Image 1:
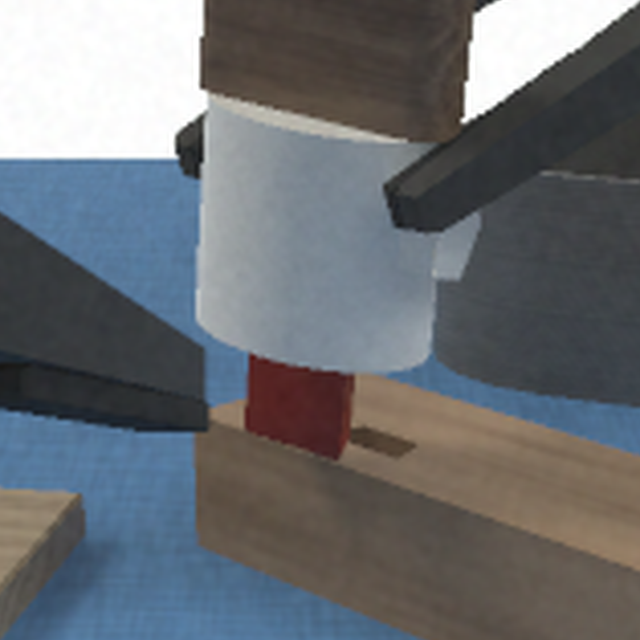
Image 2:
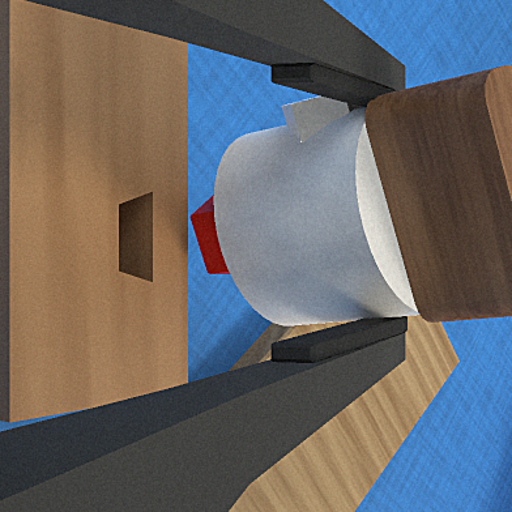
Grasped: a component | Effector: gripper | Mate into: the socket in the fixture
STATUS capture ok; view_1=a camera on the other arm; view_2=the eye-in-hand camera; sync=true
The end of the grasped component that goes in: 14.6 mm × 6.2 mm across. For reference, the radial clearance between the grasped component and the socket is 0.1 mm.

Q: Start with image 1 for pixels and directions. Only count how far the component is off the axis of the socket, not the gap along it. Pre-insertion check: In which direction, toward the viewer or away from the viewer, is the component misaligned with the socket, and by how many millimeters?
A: Toward the viewer, 8.3 mm
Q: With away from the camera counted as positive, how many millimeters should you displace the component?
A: 8.3 mm
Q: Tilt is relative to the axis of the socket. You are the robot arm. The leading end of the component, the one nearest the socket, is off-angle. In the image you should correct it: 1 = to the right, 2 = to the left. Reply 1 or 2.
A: 1
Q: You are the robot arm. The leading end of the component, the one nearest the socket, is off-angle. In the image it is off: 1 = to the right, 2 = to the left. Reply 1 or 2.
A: 2
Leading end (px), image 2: (211, 239)
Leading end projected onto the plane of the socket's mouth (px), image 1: (303, 461)
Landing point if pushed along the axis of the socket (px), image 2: (199, 239)
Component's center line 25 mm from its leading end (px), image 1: (317, 258)
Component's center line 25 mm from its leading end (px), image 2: (318, 222)
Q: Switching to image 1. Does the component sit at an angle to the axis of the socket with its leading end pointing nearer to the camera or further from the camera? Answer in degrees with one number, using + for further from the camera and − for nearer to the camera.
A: 5
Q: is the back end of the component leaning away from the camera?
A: no
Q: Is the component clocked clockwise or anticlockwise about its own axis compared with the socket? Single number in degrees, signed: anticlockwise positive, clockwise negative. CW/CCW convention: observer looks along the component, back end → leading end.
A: 16
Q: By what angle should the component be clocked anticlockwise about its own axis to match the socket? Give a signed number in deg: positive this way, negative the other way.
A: -16
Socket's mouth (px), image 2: (135, 237)
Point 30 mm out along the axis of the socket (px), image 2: (267, 239)
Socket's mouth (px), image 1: (375, 440)
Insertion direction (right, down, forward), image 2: [-0.84, 0.00, 0.54]
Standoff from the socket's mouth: 3.0 mm
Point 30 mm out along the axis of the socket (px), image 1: (376, 223)
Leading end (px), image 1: (303, 439)
